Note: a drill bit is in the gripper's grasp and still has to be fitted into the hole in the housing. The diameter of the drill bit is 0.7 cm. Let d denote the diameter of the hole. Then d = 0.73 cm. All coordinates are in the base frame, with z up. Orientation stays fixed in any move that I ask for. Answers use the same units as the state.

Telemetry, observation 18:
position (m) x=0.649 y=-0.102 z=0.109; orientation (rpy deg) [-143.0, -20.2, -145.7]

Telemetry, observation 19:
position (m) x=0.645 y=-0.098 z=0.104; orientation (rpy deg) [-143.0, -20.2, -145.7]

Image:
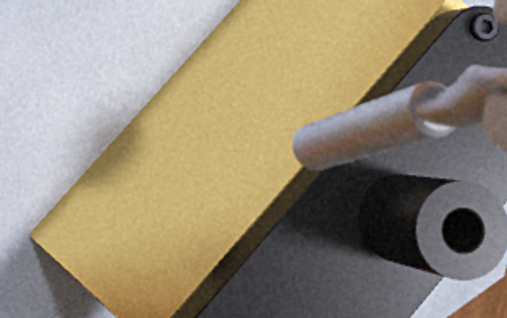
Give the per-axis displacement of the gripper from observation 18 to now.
x=-0.004 y=0.004 z=-0.005
